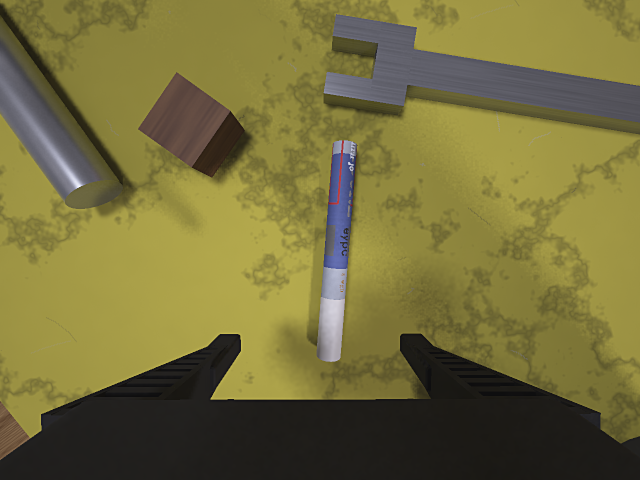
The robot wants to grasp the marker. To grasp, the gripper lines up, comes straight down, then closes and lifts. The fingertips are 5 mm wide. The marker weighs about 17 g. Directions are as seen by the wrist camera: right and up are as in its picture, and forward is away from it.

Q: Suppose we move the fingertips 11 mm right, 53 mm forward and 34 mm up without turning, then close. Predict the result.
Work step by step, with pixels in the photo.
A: Open fingertips: (282, 256) and (390, 256)
Their height above the table: 14 mm
Way in: clear.
The fingers overlap it by 2 mm from their tips.
They meet a corner or a slope.
That's too steep for friction to hold.
Answer: It slips out of the fingers as they lift.

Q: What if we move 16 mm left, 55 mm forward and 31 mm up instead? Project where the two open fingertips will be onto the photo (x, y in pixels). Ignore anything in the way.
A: (241, 261) and (348, 261)

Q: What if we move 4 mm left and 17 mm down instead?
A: (232, 382) and (391, 381)

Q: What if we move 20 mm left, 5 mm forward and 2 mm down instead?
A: (199, 343) and (351, 342)
